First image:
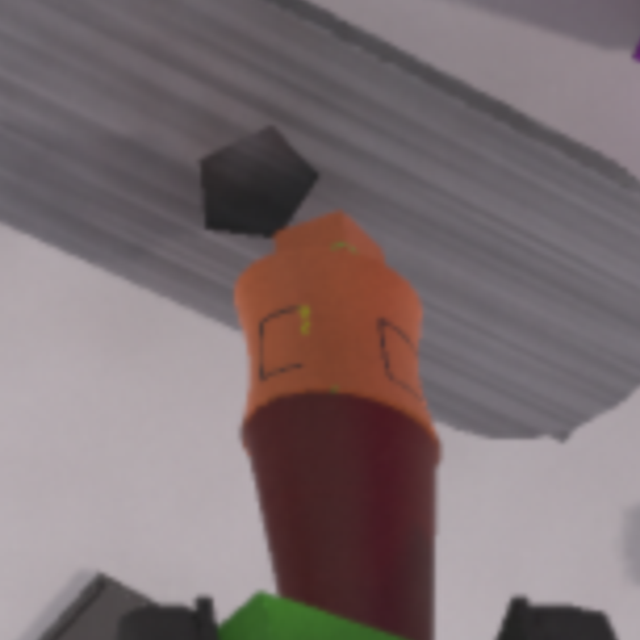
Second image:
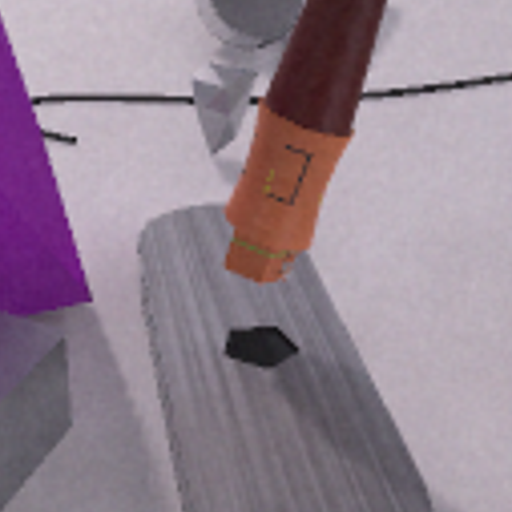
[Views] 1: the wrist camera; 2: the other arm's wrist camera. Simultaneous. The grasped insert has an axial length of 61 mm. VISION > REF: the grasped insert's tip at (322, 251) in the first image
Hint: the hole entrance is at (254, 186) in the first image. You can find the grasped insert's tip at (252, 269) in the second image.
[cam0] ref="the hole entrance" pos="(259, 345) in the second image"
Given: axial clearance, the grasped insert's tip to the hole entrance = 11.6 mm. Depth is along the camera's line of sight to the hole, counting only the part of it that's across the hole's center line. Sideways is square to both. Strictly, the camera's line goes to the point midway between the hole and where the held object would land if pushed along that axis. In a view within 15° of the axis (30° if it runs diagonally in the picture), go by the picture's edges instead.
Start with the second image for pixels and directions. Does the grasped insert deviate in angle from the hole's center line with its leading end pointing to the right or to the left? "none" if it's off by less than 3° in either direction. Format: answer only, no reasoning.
Left
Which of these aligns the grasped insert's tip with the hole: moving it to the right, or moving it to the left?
Right
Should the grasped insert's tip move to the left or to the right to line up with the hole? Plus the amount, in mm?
Right, 2.2 mm
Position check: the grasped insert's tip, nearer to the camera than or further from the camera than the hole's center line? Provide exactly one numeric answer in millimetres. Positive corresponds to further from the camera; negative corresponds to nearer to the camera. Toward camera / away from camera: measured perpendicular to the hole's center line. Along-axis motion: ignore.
5.9
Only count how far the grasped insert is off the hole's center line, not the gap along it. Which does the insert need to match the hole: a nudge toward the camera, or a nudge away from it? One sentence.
It needs a nudge toward the camera.
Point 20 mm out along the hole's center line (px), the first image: (278, 270)
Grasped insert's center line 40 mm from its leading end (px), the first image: (351, 557)
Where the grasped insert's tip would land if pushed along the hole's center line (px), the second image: (248, 326)
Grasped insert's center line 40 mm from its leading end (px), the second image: (337, 26)
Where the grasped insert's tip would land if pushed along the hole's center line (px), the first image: (306, 204)
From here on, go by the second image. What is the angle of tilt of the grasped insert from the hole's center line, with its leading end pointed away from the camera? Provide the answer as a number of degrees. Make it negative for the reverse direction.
-9
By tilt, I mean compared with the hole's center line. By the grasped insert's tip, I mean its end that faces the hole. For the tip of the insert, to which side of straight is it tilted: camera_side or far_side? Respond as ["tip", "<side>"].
["tip", "camera_side"]
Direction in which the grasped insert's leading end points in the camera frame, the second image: [-0.21, 0.83, 0.52]
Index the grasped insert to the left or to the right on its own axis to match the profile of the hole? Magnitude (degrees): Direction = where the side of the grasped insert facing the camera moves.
0°
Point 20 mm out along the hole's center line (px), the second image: (268, 243)
